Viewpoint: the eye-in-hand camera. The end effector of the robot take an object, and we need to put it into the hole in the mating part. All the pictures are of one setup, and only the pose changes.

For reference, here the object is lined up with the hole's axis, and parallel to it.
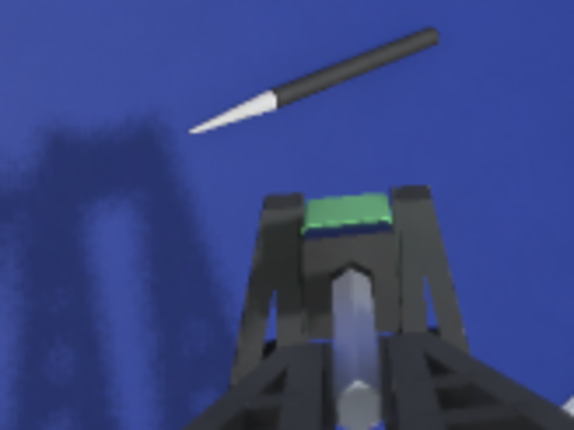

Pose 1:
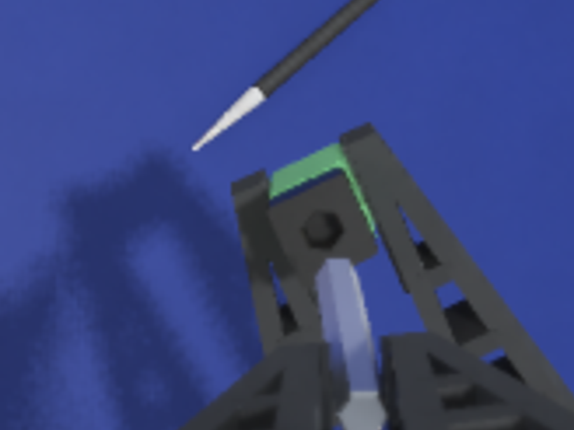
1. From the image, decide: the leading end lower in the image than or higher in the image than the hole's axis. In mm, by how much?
0.3 mm lower
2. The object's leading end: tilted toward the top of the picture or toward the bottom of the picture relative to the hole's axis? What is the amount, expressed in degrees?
2.3° up
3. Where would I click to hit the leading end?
(336, 276)

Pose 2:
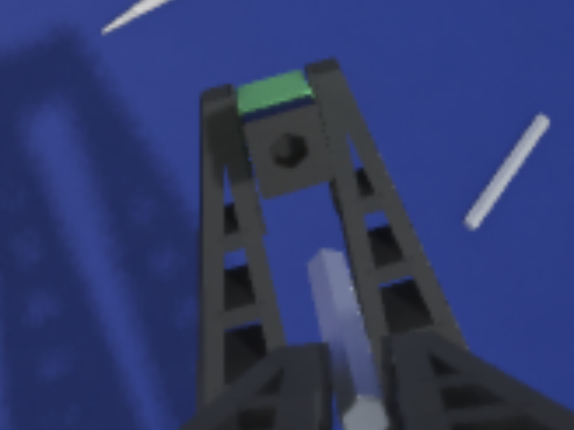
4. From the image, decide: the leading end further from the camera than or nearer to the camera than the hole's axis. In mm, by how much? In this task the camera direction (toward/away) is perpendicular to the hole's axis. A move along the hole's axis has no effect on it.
2.0 mm further
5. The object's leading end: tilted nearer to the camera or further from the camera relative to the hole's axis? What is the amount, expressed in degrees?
0.8° further
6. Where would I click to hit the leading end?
(327, 267)

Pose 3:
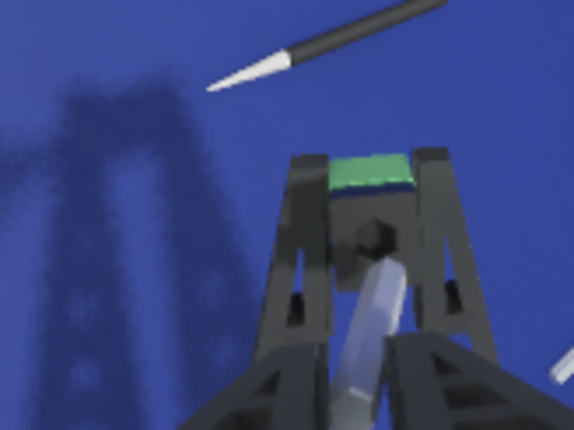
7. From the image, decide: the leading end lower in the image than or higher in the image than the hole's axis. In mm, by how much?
1.2 mm lower
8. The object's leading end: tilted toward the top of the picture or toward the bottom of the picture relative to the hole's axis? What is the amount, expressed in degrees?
0.7° up
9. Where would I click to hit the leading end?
(387, 277)

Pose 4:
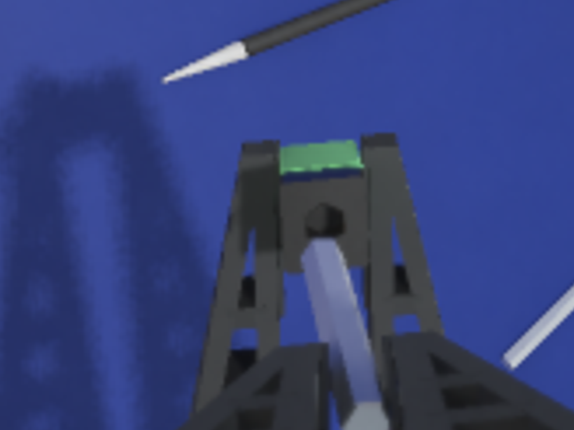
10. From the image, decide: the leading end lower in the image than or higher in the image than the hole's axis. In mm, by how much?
1.2 mm higher
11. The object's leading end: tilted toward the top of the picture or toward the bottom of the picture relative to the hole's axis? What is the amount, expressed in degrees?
5.8° up
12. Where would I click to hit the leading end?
(321, 256)

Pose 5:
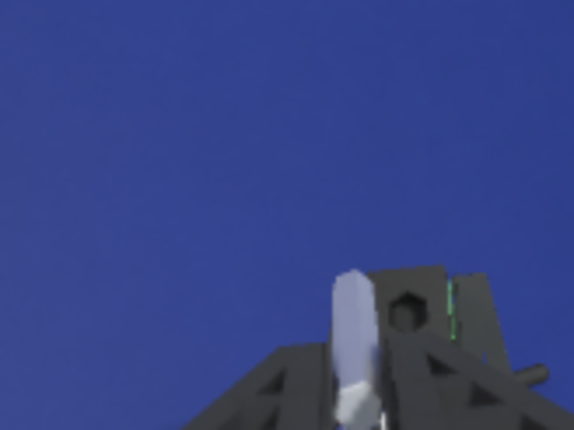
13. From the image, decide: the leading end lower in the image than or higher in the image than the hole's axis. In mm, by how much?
1.1 mm lower
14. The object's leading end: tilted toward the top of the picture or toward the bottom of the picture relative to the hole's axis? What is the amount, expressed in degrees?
22.4° up
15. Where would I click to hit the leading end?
(352, 289)

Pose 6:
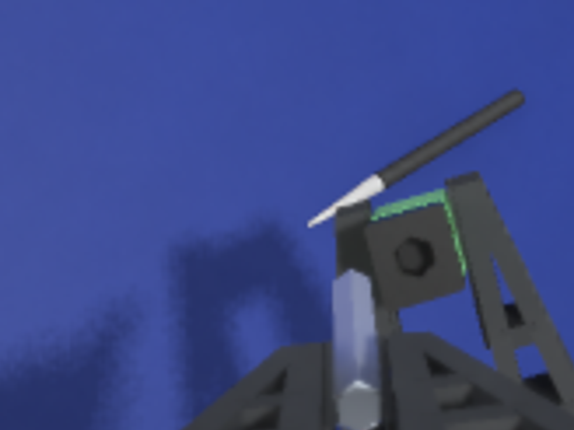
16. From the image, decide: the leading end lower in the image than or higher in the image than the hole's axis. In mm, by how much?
0.5 mm lower
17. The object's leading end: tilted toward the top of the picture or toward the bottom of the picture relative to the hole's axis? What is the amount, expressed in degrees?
5.8° up
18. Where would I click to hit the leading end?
(351, 289)

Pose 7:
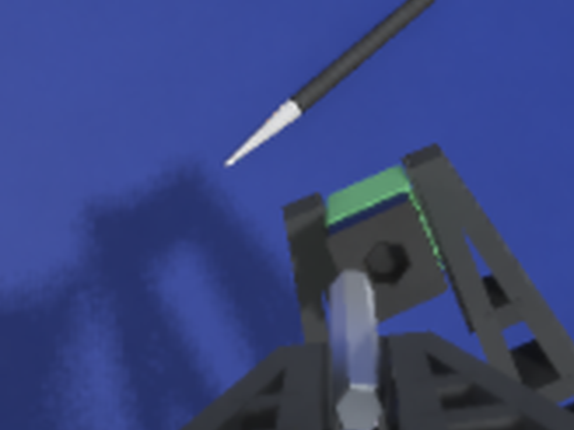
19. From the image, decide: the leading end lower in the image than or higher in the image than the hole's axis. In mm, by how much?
2.9 mm lower
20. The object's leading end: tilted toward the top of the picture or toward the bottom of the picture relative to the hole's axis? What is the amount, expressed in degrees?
0.0°
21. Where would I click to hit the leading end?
(351, 288)
